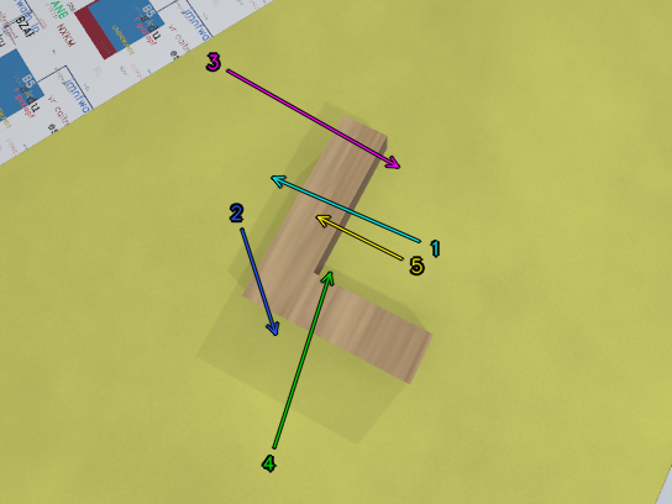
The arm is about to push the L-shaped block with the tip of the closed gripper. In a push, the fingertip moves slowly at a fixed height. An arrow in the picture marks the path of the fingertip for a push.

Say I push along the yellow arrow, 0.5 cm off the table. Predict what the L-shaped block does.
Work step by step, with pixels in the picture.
The push goes from (401, 258) to (318, 217).
In the picture, it goes mostly left.
The center of mass is at (335, 258).
The push's line passes above the center of mass.
Pushing left, above the center of mass, turns it counterclockwise.
Answer: It slides, and turns counterclockwise by about 15° (seen from above).
